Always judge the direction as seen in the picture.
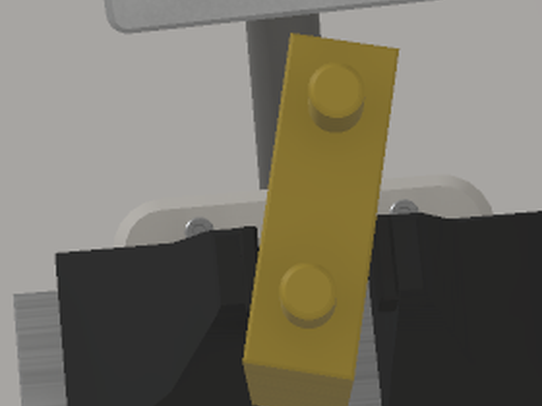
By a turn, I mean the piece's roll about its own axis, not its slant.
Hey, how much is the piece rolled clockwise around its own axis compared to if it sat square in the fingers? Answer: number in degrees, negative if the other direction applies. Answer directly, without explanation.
14
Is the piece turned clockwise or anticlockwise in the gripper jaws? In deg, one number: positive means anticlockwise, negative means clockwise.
-14
